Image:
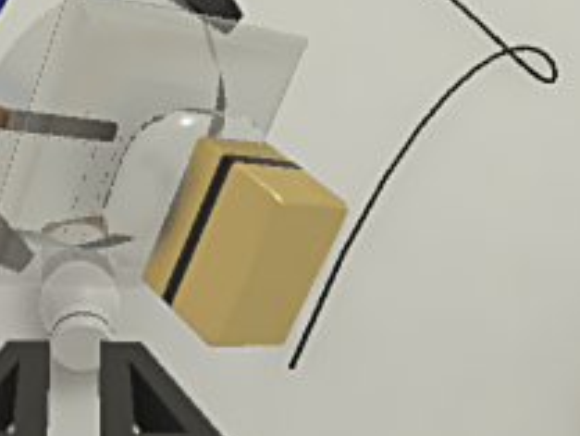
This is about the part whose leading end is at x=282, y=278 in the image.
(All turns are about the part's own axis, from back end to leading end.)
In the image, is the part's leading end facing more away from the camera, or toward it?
Toward
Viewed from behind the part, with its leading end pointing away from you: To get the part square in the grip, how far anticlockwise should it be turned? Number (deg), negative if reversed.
27
